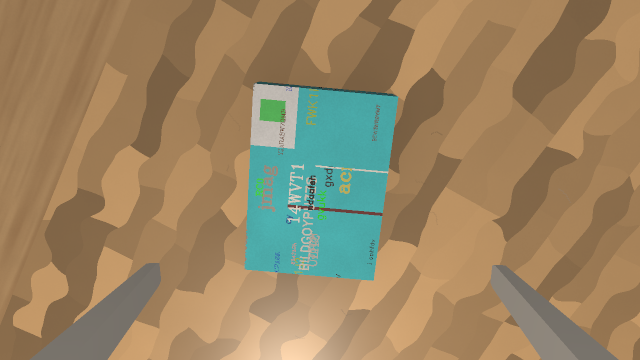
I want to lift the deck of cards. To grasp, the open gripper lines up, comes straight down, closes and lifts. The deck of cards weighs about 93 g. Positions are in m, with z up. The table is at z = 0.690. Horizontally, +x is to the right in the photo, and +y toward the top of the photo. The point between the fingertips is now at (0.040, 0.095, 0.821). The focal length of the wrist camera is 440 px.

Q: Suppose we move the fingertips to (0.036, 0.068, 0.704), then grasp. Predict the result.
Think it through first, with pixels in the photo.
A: Open fingertips: (240, 213) and (391, 213)
Their height above the table: 0.014 m
Way in: clear.
The fingers overlap it by 0.005 m from their tips.
Width at the pads: 0.066 m
Once gripped, the pads press on it about 5° from head-on.
Weight: about 93 g
Center of mass: (317, 182), 0.015 m horizontally from the middle of where it's gripped
The pads can hold that.
Answer: It's held firmly, and lifts cleanly.
